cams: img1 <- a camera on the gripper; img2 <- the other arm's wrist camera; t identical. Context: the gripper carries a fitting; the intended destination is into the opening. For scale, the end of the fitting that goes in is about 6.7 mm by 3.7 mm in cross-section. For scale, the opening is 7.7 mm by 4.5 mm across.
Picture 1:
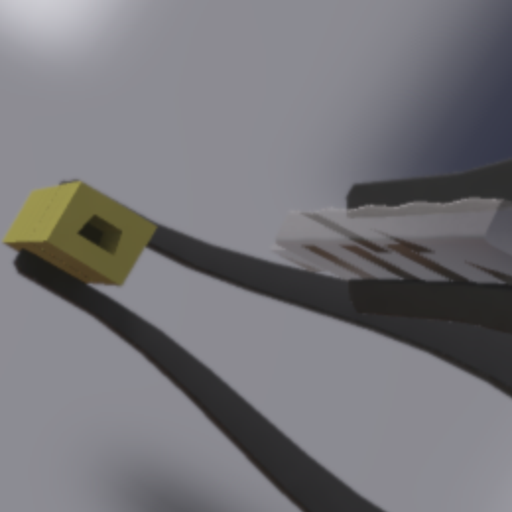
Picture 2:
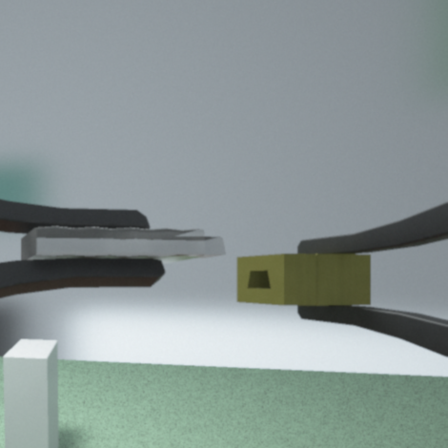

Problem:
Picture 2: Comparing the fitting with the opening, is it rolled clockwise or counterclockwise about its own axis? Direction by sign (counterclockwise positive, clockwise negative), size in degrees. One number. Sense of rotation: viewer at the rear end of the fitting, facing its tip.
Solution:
4
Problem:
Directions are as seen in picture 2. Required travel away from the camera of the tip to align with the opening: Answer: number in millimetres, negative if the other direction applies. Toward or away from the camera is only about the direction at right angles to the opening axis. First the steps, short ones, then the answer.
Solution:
Picture 2: tip at (215, 247), opening at (258, 279)
Picture 1: tip at (292, 249), opening at (101, 233)
Let g be the gap along the axis, d the offset away from picture 2's camera, and s the offset downward in picture 2
s ≈ -7.2 mm
In picture 2 it looks 7.5 mm out along the axis: 0.76 g + 0.65 d + 0.02 s = 7.5
In picture 1 it looks 25.4 mm out along the axis: 0.41 g - 0.74 d - 0.54 s = 25.4
Solving: g = 23.7 mm, d = -15.9 mm
So: 15.9
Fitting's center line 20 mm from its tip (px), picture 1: (399, 249)
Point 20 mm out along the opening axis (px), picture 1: (161, 230)
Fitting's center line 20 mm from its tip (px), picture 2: (123, 246)
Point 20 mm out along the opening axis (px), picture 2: (185, 279)
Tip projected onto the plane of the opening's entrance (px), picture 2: (317, 248)
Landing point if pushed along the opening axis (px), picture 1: (201, 250)
